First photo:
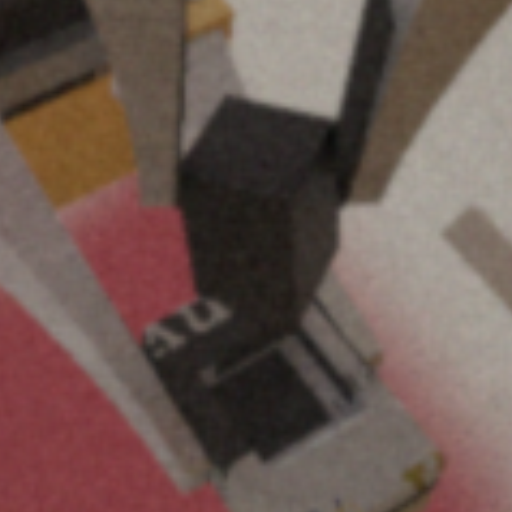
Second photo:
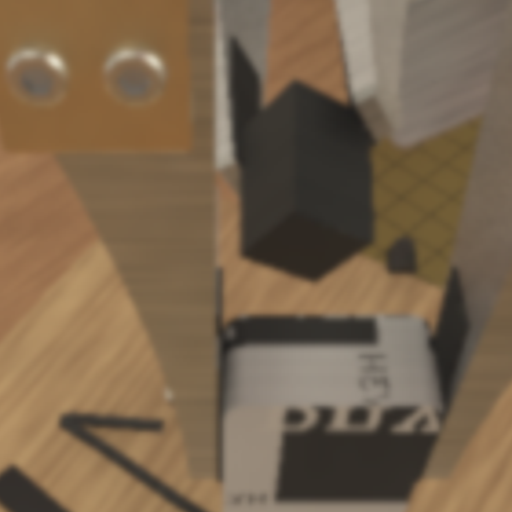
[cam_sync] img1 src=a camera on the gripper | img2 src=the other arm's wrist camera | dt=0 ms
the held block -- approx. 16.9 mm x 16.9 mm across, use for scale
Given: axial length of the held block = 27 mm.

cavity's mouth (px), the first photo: (282, 387)
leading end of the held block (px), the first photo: (268, 272)
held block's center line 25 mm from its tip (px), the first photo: (257, 154)
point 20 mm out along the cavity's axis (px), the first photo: (291, 328)
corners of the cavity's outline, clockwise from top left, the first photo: (198, 371), (295, 314), (369, 405), (267, 468)
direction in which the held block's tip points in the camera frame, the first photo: [0.13, 0.70, 0.70]
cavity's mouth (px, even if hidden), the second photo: (315, 393)
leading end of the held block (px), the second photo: (305, 251)
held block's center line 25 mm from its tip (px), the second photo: (304, 131)
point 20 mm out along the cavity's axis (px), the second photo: (309, 299)
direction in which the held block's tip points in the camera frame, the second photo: [-0.02, 0.94, -0.33]
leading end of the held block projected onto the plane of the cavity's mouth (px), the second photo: (312, 366)
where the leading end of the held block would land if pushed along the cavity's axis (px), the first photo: (260, 348)

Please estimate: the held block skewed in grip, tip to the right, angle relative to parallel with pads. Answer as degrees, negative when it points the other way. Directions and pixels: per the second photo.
-8

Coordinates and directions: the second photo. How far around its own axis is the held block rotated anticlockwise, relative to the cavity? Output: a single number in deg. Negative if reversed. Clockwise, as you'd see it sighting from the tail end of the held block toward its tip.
32

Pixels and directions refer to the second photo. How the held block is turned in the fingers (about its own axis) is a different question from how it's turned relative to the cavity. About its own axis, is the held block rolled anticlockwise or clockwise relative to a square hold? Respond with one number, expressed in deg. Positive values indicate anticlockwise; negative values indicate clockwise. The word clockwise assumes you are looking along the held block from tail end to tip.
-28

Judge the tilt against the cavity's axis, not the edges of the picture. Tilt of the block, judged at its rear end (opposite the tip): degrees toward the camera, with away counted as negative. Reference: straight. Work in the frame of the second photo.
10°

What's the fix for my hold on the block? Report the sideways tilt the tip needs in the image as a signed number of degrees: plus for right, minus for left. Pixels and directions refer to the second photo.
2°

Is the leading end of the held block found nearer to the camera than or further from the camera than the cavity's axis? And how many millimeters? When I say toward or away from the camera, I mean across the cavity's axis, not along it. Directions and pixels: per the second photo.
nearer, 8.0 mm

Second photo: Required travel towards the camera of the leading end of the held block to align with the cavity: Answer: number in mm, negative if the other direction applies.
-8.0

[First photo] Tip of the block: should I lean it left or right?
Left.

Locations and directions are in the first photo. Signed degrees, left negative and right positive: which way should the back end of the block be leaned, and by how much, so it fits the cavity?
+8°
